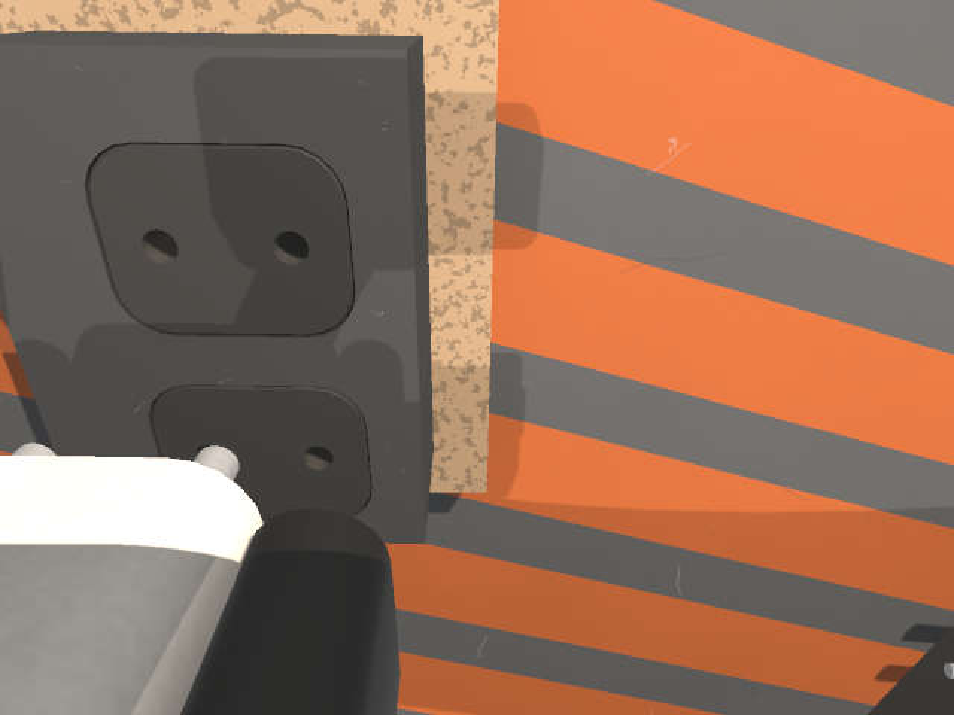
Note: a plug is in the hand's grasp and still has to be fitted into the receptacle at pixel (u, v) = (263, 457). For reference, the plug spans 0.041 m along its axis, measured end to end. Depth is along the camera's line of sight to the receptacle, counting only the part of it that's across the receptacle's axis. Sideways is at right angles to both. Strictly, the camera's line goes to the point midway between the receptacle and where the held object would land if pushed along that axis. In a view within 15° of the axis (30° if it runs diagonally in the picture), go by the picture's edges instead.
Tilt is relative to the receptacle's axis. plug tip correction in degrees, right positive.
-2
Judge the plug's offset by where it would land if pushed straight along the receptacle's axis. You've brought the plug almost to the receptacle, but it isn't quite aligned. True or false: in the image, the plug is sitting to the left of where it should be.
True
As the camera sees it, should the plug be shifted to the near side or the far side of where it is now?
the far side
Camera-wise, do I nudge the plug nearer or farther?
farther
